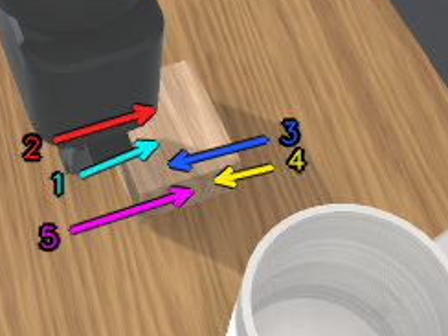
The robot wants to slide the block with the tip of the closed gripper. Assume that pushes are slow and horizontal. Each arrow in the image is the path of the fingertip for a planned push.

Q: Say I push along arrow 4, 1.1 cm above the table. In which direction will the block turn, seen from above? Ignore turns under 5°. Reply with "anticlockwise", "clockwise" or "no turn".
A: clockwise
